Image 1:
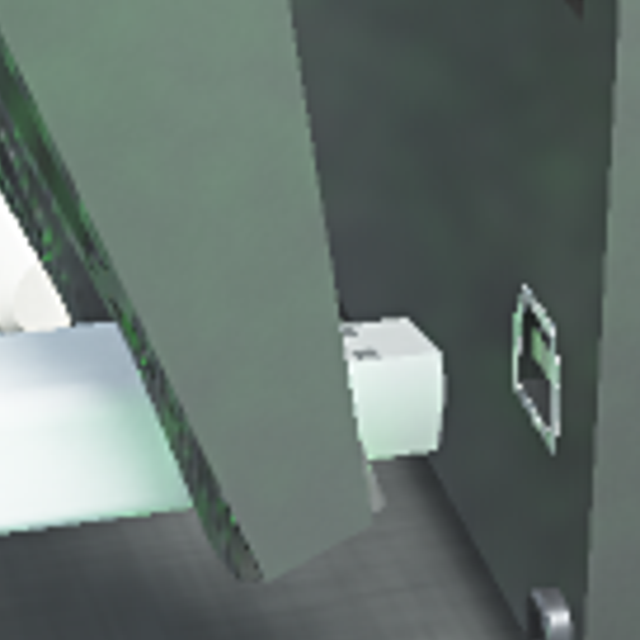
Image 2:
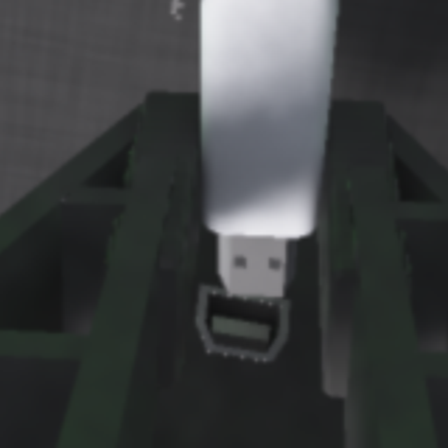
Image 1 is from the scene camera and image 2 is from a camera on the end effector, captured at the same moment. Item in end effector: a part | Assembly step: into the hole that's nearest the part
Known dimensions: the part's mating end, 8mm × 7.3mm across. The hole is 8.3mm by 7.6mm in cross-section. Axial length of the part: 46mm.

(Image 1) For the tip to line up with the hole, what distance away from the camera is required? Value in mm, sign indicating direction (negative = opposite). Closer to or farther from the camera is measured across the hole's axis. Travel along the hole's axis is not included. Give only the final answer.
0.0

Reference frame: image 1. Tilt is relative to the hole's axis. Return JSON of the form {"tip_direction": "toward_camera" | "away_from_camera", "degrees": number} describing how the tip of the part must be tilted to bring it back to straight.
{"tip_direction": "toward_camera", "degrees": 11}
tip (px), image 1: x=421, y=379
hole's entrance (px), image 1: x=536, y=363
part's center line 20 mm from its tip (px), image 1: x=166, y=412
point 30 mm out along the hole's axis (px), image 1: x=134, y=419
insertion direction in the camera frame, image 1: [0.98, -0.14, 0.10]
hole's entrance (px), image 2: x=242, y=323
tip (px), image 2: x=257, y=270
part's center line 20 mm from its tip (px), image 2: x=263, y=141
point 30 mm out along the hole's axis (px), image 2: x=297, y=120
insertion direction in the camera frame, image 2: [-0.17, 0.72, 0.68]
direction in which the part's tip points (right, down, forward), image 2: [-0.01, 0.66, 0.75]
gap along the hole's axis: 8.7 mm
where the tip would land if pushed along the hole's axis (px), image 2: x=242, y=323
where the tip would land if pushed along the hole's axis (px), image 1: x=536, y=364
